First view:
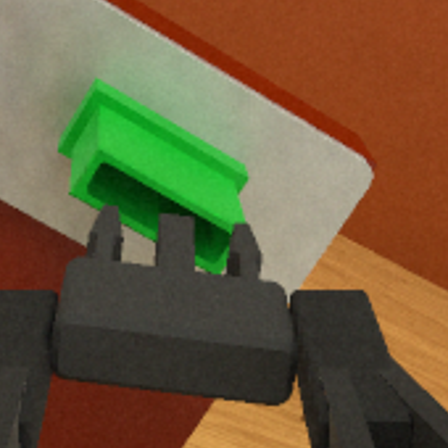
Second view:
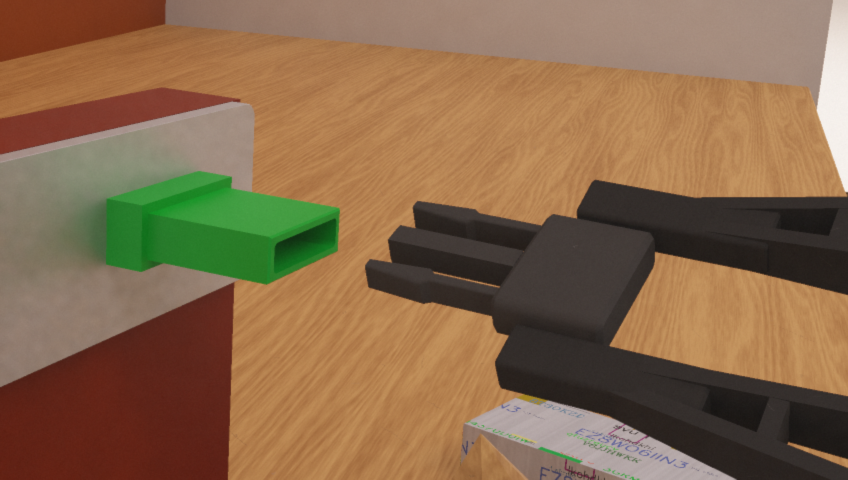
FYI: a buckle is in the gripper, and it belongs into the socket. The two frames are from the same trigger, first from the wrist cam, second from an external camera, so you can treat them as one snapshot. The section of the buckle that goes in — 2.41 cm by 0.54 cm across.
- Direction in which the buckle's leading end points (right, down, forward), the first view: [0.00, -0.37, 0.93]
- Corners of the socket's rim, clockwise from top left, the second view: (274, 243), (336, 217), (335, 246), (273, 274)
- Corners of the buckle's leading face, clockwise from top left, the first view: (102, 204), (250, 223), (244, 258), (97, 239)
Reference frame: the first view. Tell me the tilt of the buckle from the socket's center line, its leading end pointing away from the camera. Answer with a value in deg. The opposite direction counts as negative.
1
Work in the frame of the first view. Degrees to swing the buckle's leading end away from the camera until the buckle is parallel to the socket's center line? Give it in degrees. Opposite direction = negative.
-1
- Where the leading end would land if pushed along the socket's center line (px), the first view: (168, 191)
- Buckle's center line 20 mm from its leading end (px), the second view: (490, 264)
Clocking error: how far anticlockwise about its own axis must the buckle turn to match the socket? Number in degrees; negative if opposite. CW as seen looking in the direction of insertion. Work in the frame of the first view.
-24
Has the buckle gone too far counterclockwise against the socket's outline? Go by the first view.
Yes
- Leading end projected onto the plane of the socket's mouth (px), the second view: (305, 226)
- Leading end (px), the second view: (393, 243)
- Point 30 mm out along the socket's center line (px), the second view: (447, 272)
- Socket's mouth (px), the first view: (159, 213)
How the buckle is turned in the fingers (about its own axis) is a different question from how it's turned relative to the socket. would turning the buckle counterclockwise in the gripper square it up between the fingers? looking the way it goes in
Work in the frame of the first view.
yes
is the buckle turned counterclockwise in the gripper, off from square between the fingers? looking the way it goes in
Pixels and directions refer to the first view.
no
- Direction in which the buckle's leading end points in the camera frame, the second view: [-0.89, -0.19, 0.42]
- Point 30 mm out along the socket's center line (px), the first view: (167, 282)
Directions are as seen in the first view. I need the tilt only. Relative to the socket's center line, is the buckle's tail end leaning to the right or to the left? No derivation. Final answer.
Left
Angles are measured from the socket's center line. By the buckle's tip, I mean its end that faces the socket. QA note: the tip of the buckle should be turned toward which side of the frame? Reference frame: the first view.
Left
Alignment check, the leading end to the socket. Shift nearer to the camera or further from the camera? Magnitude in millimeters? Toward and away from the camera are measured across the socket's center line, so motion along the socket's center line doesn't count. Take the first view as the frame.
3 mm further
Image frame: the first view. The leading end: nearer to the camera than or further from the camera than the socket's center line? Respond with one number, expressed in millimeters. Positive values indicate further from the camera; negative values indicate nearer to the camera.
-3
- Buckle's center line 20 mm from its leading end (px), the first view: (174, 279)
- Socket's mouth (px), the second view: (306, 245)
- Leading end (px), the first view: (174, 231)
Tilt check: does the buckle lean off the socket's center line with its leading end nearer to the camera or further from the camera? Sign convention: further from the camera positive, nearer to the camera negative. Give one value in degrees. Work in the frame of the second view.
2
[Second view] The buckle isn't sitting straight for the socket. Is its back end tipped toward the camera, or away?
Toward
